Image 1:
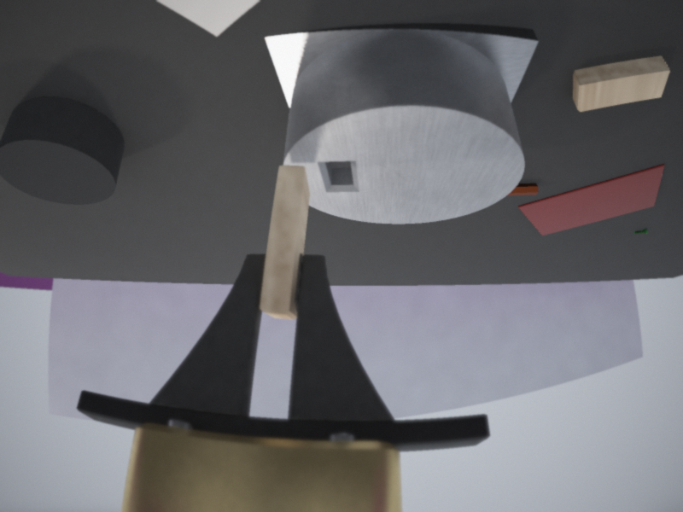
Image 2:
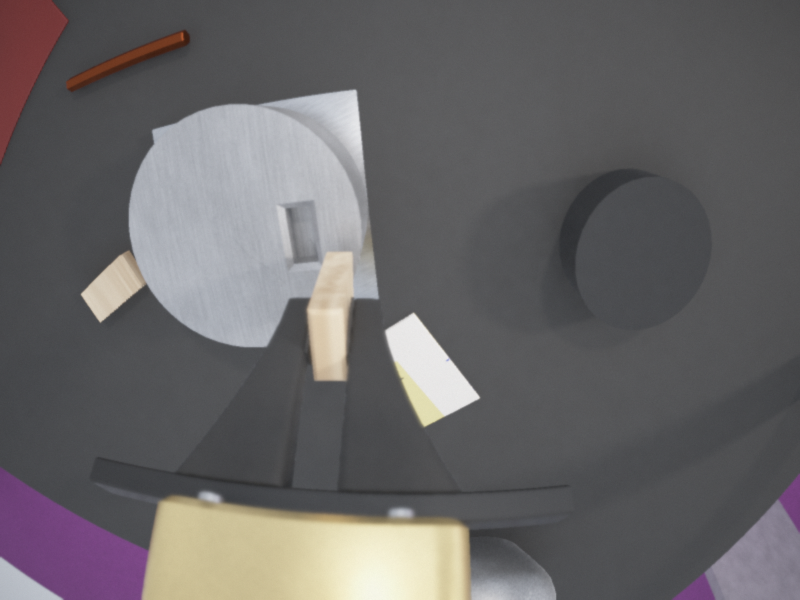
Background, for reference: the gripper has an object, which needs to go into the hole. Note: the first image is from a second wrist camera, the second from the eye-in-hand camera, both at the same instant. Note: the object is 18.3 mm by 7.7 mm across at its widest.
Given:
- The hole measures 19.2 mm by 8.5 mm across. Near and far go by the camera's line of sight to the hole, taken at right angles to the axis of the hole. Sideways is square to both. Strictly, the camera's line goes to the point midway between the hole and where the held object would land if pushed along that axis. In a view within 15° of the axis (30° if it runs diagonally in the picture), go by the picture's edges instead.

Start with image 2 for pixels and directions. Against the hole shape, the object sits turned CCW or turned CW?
CW
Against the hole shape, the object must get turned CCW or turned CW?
CCW
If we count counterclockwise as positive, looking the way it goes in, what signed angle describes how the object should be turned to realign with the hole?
5.6°
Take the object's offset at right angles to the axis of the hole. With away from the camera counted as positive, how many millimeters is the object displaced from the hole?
3.9 mm
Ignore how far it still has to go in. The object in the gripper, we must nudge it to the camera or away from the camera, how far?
To the camera, 3.9 mm.
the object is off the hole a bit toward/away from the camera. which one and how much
away, 3.9 mm
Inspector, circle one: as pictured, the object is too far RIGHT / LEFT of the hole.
Right
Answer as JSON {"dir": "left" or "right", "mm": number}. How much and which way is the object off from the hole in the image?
{"dir": "right", "mm": 17.6}
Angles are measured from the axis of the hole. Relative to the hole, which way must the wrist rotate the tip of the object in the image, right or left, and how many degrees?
Right, 2.1 degrees
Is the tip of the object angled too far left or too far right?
Too far left
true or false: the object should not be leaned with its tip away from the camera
true
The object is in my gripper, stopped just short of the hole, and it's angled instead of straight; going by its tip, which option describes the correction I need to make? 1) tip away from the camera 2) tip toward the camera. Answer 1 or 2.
2
